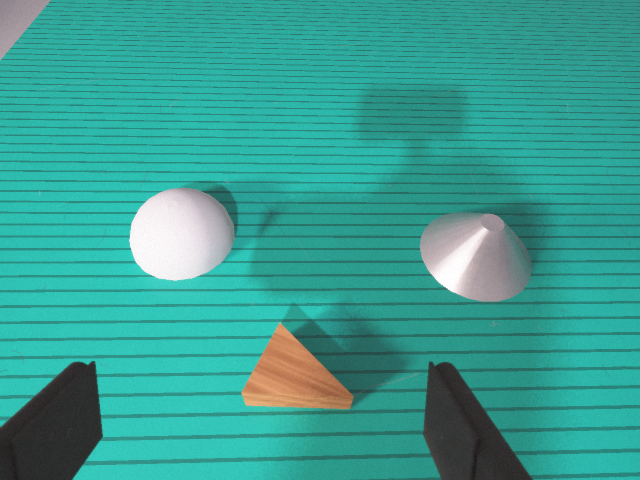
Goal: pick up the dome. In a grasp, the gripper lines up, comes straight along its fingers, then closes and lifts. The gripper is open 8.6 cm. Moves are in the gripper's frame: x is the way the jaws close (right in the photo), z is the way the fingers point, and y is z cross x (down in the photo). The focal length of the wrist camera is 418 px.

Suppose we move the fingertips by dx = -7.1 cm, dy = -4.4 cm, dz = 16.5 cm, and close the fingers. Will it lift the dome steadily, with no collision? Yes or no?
No

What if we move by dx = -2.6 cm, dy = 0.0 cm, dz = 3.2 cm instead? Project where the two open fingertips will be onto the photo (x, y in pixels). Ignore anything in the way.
(67, 344) and (325, 344)

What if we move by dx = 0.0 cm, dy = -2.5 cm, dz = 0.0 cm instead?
(90, 309) and (432, 311)

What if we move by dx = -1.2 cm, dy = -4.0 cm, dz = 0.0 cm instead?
(33, 248) and (389, 251)
